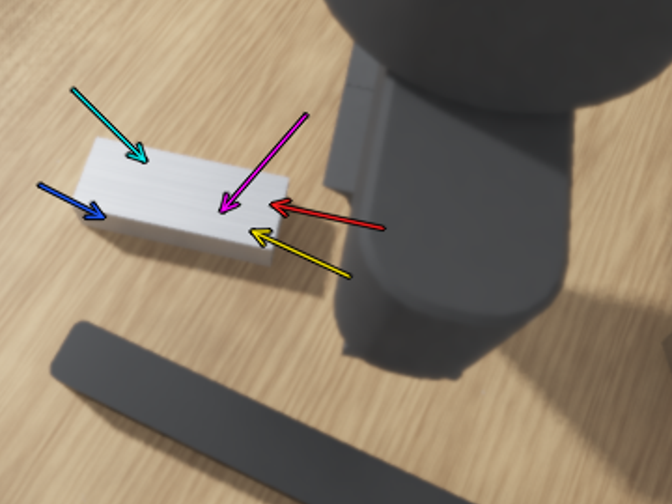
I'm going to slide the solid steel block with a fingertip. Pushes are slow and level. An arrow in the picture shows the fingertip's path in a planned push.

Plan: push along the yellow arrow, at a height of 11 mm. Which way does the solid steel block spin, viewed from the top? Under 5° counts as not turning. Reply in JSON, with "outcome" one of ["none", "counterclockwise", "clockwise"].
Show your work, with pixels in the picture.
The push goes from (349, 276) to (253, 231).
In the picture, it goes mostly left.
The center of mass is at (183, 201). Projected to the push's height, it's at (182, 197).
The push's line passes through the center of mass.
Pushing left, through the center of mass, slides it with almost no turn.
Answer: {"outcome": "none"}
